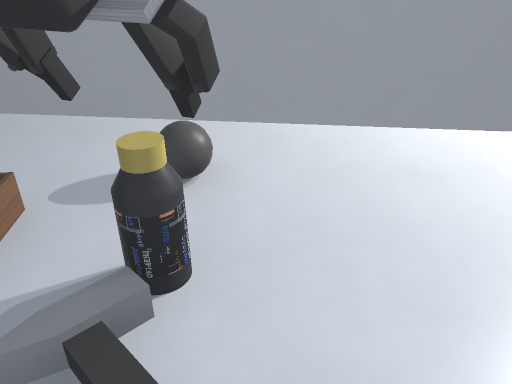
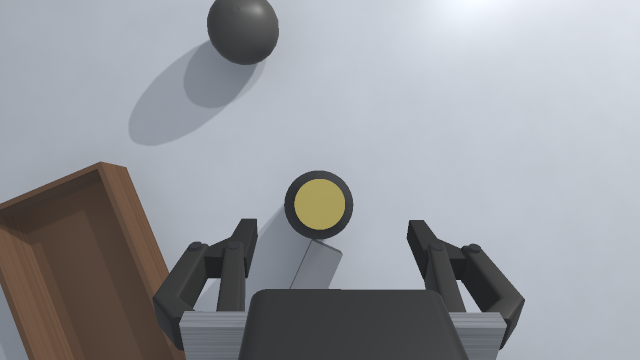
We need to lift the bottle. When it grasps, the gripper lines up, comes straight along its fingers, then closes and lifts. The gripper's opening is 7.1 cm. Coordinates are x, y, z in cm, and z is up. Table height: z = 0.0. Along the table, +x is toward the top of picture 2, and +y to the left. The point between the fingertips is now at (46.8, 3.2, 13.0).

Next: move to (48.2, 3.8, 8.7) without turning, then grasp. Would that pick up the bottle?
Yes.
